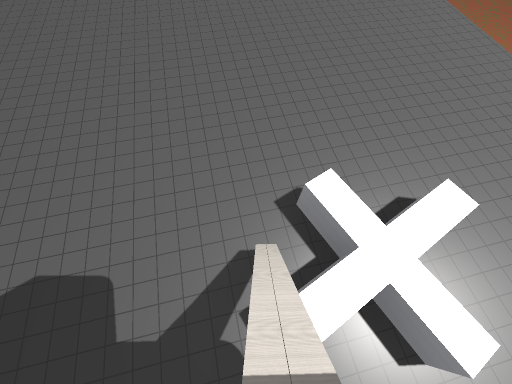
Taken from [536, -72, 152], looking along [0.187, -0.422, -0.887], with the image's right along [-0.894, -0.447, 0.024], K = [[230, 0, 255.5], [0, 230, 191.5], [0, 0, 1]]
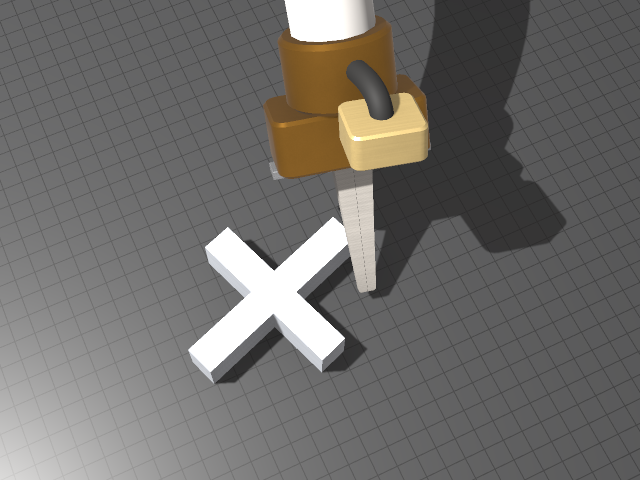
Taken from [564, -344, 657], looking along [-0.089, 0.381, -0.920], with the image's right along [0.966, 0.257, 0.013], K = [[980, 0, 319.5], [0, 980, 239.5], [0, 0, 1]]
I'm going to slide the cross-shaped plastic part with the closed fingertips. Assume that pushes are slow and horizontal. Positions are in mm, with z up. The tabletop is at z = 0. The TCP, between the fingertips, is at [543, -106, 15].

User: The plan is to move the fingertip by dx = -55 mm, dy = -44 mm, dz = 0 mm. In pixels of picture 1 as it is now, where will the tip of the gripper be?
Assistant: [373, 225]

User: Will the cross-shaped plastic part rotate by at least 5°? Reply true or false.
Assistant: true
